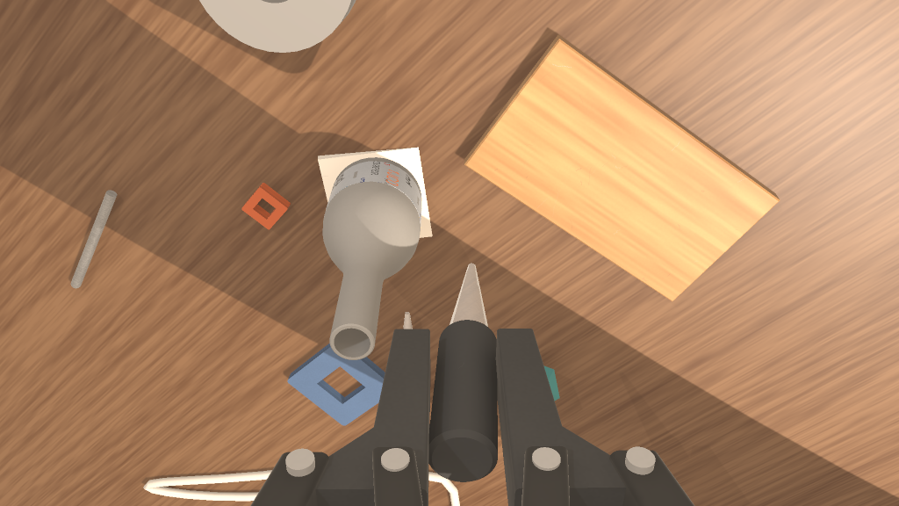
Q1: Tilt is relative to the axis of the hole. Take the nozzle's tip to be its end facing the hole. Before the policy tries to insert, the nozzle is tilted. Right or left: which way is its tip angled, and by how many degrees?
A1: Right, 4 degrees
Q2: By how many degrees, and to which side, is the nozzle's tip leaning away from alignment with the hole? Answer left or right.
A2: 4 degrees, right
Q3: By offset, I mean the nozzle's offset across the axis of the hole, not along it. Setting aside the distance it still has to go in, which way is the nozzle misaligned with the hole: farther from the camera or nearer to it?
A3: Nearer
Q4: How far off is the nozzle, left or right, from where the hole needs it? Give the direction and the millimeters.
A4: 32.1 mm right
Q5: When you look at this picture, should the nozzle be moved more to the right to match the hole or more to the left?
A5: left
